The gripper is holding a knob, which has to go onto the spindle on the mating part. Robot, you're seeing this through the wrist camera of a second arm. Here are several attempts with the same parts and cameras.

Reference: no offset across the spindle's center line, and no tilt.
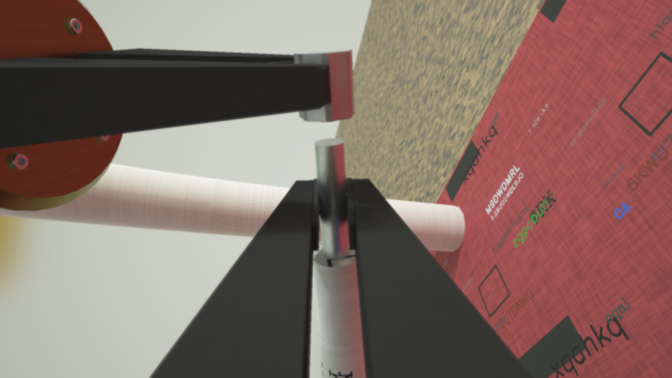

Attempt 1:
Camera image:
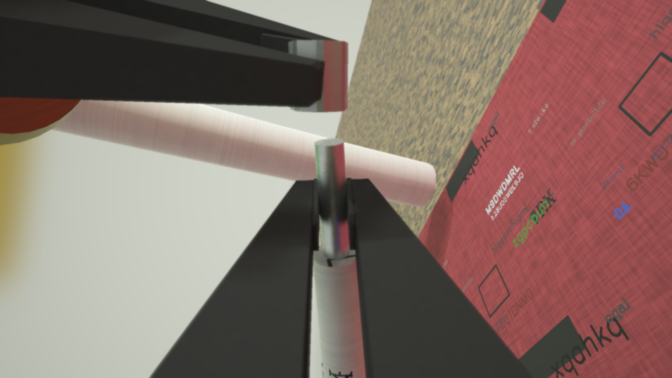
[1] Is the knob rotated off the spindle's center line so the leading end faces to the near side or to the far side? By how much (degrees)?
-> 5° to the near side
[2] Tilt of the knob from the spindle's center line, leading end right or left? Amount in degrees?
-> 4° left
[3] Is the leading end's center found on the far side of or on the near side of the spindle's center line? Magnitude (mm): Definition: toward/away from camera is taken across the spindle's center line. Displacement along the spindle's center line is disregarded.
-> 3.0 mm to the near side
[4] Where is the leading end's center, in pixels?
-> (319, 109)
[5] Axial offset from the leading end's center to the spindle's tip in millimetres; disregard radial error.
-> 9.7 mm

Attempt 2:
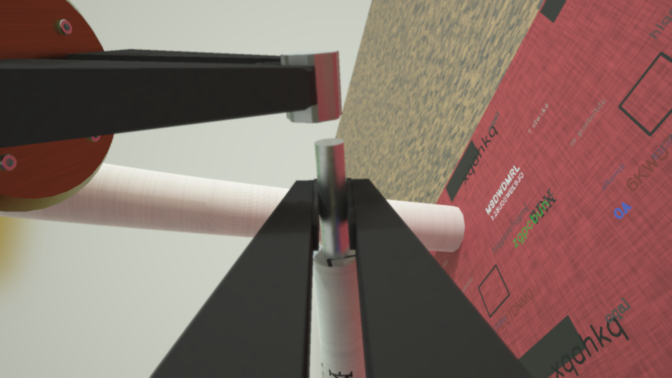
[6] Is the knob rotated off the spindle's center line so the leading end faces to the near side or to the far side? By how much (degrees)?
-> 0°
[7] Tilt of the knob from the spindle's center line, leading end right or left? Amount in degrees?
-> 0°
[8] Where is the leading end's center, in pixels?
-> (314, 117)
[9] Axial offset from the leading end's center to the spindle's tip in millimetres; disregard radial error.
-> 7.1 mm

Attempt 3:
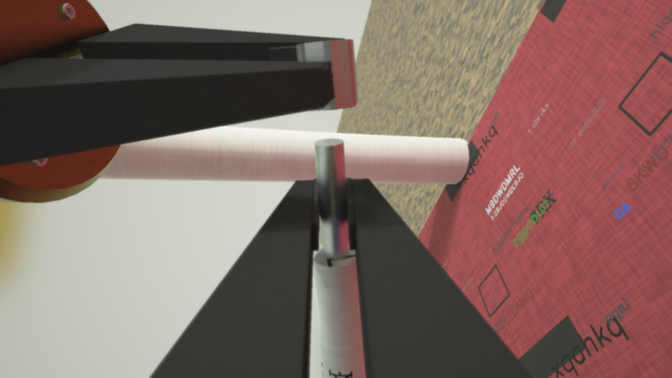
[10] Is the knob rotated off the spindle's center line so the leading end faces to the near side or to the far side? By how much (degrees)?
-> 4° to the near side
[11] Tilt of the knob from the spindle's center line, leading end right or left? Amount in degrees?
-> 2° right
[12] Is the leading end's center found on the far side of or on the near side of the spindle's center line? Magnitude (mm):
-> 1.5 mm to the far side
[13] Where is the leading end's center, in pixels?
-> (331, 107)
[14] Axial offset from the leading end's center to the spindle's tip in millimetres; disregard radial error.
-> 9.4 mm

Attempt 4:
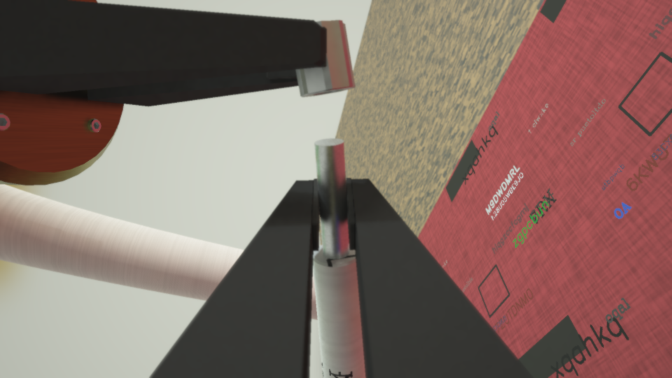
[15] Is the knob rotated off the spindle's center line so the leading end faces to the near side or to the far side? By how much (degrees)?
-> 11° to the near side
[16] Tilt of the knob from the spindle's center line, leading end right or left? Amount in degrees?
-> 6° right
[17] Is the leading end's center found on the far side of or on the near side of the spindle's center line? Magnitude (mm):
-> 2.2 mm to the far side
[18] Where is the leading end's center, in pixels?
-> (328, 92)
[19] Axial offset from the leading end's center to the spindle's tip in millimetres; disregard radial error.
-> 13.4 mm

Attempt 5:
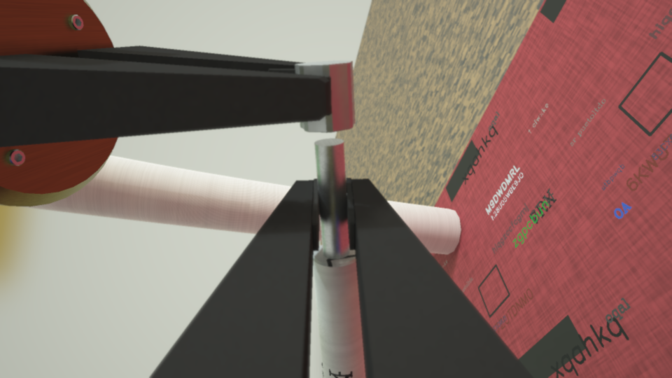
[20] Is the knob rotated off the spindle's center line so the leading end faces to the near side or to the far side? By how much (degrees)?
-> 1° to the near side
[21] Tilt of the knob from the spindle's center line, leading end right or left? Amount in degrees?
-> 0°
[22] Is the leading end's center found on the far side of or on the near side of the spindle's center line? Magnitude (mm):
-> 0.1 mm to the near side
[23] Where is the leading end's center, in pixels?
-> (328, 126)
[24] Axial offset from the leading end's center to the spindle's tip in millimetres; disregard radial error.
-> 4.3 mm

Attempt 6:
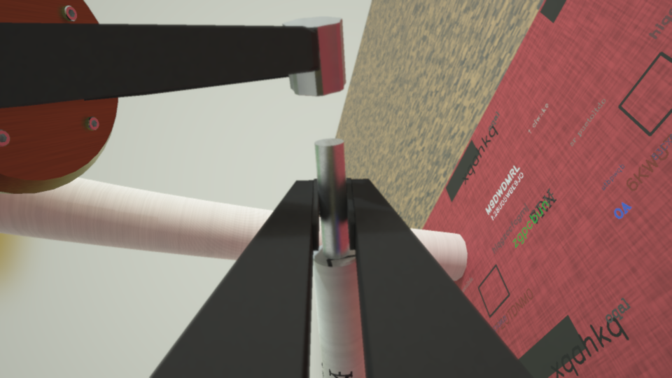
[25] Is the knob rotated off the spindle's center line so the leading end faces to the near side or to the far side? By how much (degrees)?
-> 10° to the far side
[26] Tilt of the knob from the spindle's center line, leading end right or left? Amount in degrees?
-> 1° right
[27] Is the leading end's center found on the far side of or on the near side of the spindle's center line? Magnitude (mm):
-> 2.4 mm to the far side
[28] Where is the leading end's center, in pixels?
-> (318, 87)
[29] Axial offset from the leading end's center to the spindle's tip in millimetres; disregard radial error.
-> 14.8 mm

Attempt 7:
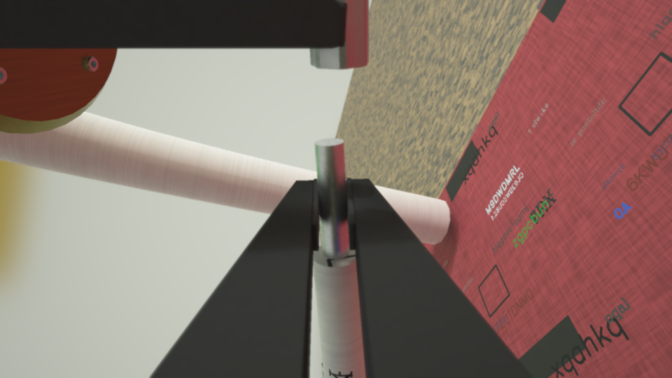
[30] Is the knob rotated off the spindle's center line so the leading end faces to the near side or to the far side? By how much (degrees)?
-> 5° to the far side
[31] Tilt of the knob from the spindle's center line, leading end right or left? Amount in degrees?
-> 1° left
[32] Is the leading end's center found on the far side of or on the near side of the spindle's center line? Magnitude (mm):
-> 0.7 mm to the near side
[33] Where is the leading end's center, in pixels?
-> (340, 64)
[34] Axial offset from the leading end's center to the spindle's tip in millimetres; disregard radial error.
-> 20.7 mm
